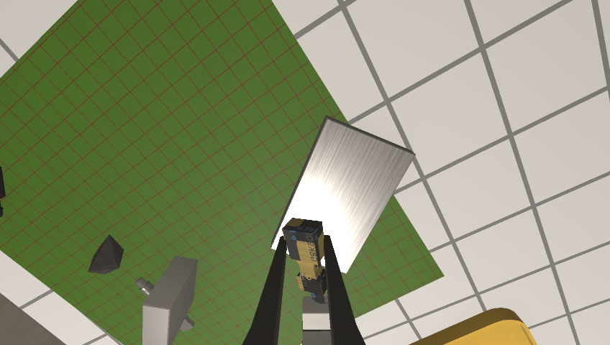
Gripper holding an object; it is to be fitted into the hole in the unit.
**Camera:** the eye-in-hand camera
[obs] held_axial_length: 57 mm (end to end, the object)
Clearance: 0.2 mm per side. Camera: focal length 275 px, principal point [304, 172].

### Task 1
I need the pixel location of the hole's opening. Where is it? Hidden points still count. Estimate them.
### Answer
[324, 302]
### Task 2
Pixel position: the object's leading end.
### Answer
[318, 302]
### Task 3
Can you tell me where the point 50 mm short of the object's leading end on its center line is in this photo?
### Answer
[304, 236]
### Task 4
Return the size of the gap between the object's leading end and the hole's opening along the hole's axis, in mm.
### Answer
18.7 mm
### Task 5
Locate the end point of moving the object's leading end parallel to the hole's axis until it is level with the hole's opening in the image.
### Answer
[318, 323]
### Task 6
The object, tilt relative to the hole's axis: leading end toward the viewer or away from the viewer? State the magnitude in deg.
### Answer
Away, 1°
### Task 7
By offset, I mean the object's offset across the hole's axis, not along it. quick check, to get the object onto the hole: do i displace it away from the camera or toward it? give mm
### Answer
away from the camera, 17.0 mm
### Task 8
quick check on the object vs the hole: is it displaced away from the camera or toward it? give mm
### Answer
toward the camera, 17.0 mm
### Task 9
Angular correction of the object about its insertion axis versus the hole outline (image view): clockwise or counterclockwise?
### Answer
counterclockwise
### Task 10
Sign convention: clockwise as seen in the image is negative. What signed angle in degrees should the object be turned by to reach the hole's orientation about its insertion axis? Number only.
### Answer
27
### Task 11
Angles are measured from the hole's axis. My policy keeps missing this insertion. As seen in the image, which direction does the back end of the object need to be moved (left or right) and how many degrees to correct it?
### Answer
Right, 9 degrees
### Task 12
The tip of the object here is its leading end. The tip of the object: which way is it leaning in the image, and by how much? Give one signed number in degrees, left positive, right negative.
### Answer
-9°
